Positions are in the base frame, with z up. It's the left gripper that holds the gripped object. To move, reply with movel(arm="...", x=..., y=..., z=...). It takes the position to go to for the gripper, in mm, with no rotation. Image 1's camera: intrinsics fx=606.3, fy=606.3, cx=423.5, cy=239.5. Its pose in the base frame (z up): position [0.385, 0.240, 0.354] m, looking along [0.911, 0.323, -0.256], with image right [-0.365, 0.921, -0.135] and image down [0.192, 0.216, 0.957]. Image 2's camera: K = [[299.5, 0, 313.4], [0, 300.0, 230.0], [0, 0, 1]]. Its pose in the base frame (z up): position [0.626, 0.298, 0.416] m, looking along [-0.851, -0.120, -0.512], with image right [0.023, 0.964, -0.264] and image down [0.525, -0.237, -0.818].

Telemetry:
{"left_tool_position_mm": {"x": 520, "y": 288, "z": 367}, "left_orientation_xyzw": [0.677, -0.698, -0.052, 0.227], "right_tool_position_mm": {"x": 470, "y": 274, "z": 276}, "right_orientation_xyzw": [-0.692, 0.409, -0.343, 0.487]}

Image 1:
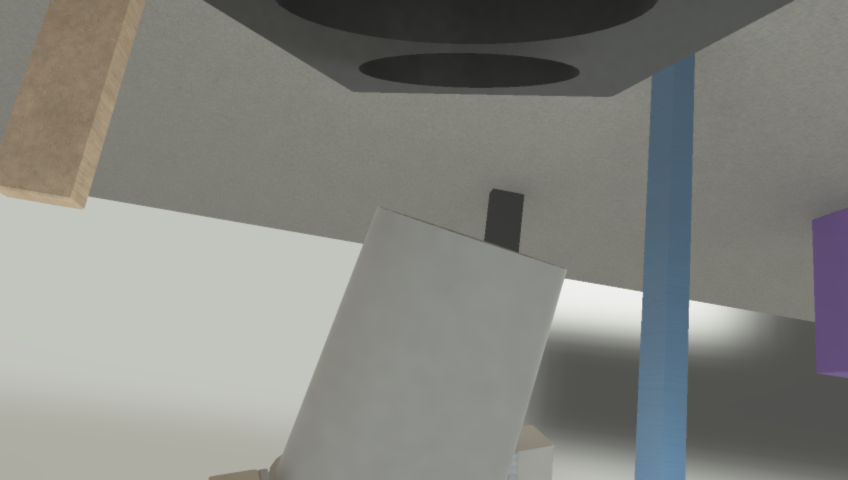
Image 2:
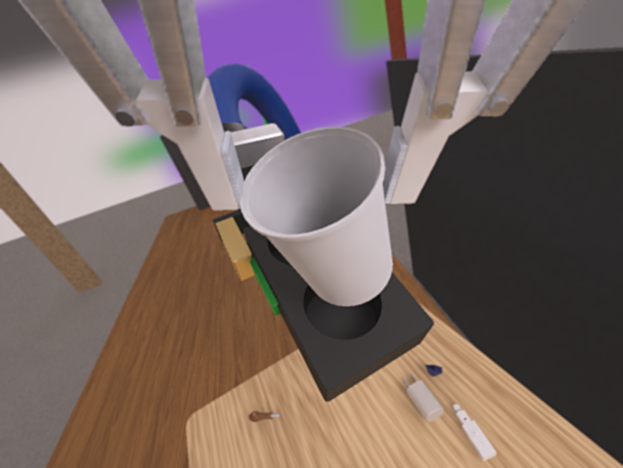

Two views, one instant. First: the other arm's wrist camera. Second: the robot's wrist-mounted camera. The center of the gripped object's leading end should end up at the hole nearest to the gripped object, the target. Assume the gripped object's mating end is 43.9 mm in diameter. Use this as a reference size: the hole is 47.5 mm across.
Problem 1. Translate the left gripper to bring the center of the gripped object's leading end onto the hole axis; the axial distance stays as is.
movel(arm="left", x=521, y=286, z=367)

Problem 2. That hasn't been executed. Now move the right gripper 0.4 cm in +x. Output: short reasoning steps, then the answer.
Now at {"x": 470, "y": 274, "z": 276}
Move by {"x": 4, "y": 0, "z": 0}
x: 470 + 4 = 474
y: 274 + 0 = 274
z: 276 + 0 = 276
Final answer: movel(arm="right", x=474, y=274, z=276)

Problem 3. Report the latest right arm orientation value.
[-0.692, 0.409, -0.343, 0.487]
